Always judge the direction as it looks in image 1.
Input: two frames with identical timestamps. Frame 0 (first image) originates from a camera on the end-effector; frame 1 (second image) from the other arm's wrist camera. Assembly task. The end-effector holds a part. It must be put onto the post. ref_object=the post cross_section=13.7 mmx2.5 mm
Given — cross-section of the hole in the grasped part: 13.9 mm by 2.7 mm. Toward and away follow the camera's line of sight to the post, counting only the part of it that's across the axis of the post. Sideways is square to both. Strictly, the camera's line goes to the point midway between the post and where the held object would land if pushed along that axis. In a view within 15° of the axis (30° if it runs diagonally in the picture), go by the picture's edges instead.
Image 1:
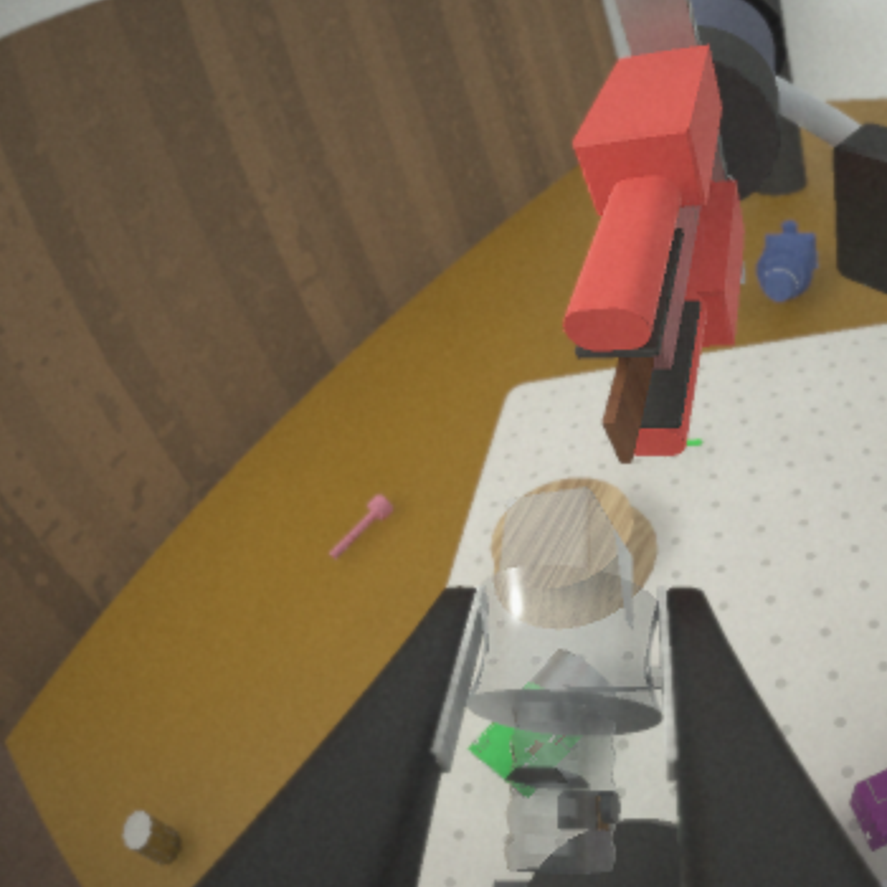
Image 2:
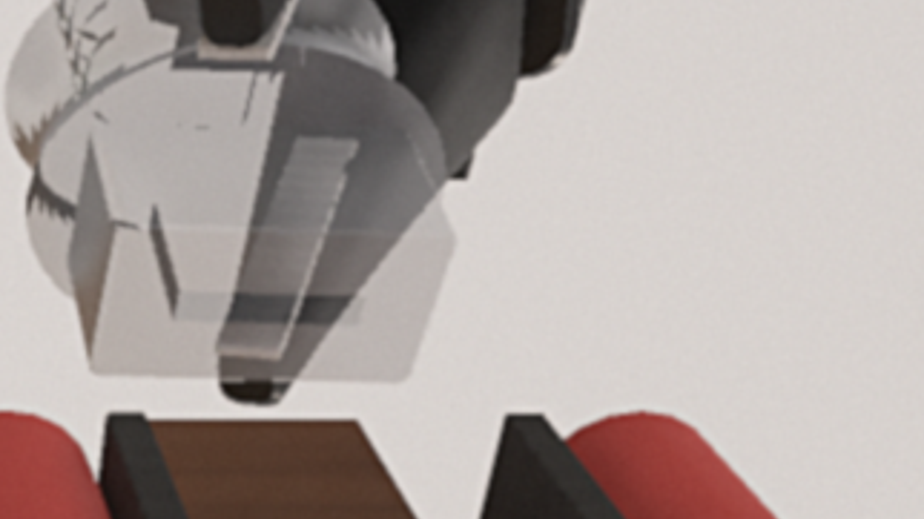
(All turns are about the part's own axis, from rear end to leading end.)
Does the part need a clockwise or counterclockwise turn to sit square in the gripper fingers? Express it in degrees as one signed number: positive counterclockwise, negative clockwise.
-14

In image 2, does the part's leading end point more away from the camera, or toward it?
toward

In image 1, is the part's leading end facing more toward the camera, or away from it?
away
